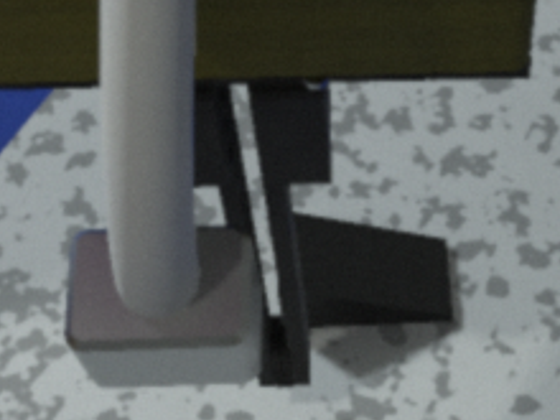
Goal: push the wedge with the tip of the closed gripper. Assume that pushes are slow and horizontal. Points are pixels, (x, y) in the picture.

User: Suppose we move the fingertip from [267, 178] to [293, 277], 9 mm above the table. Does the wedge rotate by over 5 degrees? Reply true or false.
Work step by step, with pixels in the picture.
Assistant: In the picture, it goes mostly down.
The center of mass is at [344, 273].
The push's line passes left of the center of mass.
Pushing down, left of the center of mass, turns it counterclockwise.
Answer: true
